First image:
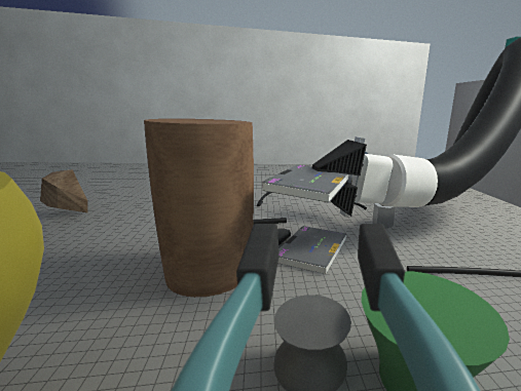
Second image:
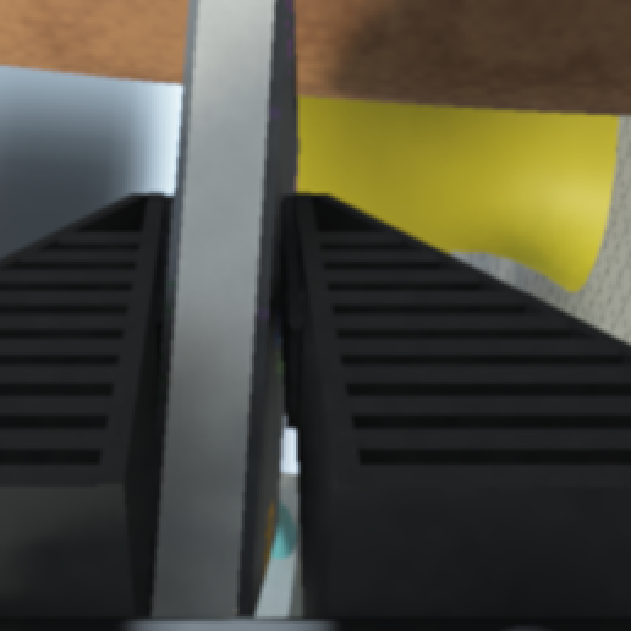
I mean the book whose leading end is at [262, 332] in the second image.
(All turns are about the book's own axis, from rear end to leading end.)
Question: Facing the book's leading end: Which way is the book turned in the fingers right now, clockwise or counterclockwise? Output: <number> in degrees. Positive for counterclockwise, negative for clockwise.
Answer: 4
